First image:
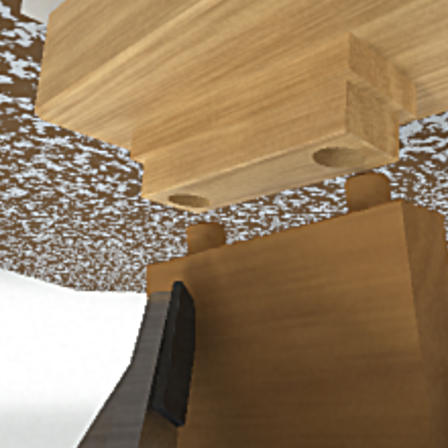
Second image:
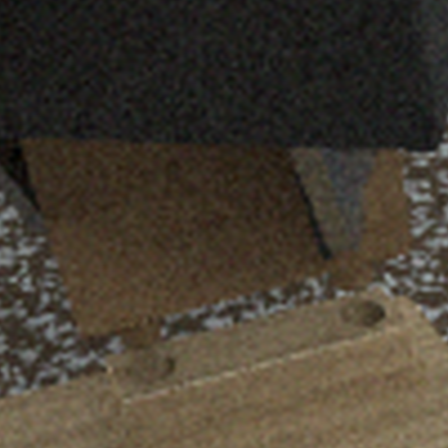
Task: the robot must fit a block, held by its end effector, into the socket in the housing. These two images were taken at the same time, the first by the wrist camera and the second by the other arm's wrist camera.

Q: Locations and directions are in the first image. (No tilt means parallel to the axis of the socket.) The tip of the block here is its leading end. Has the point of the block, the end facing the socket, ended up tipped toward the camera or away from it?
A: Toward the camera

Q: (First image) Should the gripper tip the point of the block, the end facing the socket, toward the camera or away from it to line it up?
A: Away from it

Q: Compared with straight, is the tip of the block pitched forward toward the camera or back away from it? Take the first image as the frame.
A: The tip is pitched forward toward the camera.

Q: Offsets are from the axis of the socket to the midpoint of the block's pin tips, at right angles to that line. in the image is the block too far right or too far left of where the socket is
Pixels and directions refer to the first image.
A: too far right

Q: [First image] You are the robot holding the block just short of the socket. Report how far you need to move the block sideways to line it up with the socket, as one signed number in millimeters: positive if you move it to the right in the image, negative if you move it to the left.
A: -4.2 mm

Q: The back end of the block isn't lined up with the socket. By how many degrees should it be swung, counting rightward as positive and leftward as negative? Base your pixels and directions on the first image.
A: -8°

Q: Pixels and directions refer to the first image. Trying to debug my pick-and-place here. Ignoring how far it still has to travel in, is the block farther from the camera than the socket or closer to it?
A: Farther
